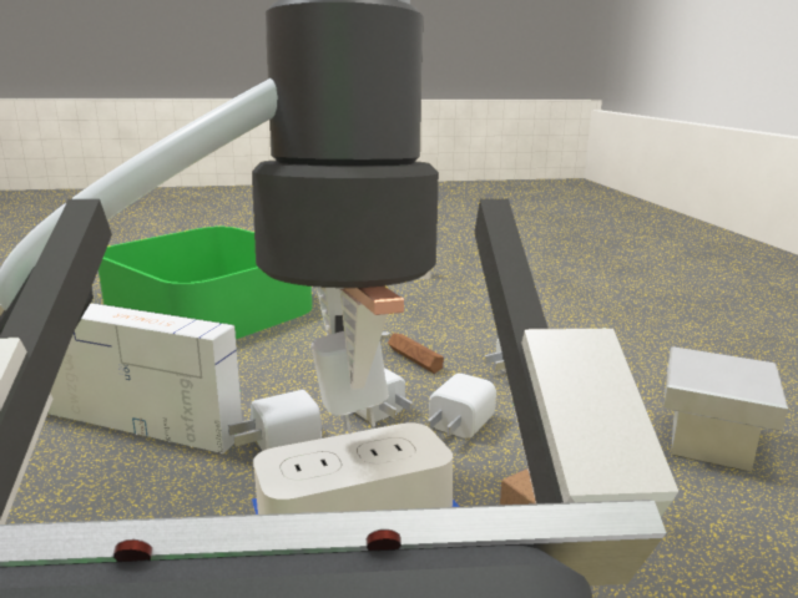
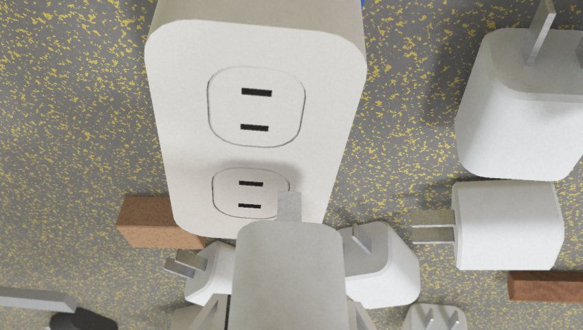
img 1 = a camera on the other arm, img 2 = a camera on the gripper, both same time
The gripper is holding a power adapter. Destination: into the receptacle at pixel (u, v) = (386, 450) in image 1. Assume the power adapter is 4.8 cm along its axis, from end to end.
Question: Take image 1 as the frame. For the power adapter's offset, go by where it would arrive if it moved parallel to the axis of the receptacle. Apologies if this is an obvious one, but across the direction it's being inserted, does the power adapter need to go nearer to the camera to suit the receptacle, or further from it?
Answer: nearer

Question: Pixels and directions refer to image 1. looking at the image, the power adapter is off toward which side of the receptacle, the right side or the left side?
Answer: the left side

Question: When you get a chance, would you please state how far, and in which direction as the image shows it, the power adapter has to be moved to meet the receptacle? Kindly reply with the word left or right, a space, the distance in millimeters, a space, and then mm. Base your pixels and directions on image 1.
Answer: right 12.5 mm

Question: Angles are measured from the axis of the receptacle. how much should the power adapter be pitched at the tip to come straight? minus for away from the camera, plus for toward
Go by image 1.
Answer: +2°

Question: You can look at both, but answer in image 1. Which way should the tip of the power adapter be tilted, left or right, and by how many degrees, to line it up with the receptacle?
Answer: Left, 7 degrees

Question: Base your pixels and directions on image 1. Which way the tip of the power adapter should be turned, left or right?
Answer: It should be turned to the left.
